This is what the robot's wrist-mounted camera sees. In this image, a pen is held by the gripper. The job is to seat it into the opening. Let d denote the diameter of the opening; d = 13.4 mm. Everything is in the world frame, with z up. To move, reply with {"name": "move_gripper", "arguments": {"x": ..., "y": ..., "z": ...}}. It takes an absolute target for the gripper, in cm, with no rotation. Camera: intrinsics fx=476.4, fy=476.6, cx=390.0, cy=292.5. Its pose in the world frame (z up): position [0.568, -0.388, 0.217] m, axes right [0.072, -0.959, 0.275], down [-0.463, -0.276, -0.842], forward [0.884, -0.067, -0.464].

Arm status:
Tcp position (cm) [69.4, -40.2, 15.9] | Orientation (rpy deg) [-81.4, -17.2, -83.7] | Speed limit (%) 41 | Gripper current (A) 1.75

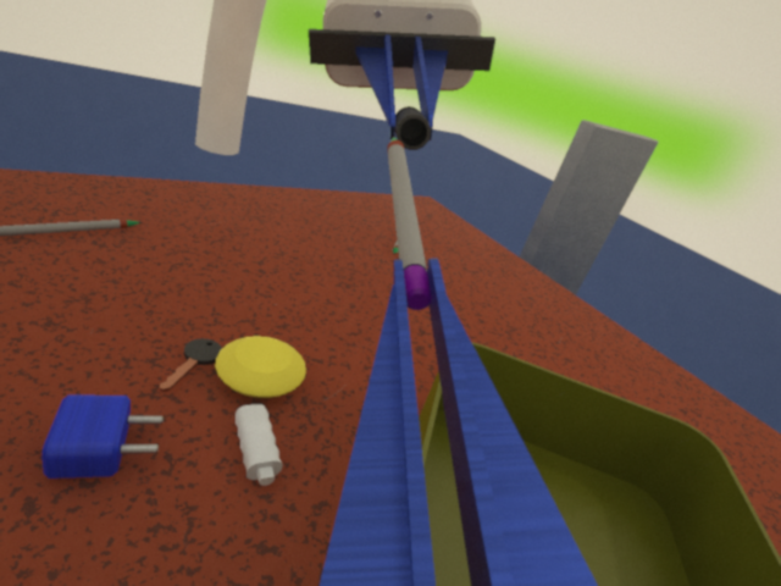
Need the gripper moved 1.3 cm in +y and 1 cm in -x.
{"name": "move_gripper", "arguments": {"x": 68.4, "y": -38.9, "z": 15.9}}
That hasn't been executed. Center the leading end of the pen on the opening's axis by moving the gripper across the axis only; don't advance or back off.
{"name": "move_gripper", "arguments": {"x": 69.5, "y": -41.1, "z": 16.4}}
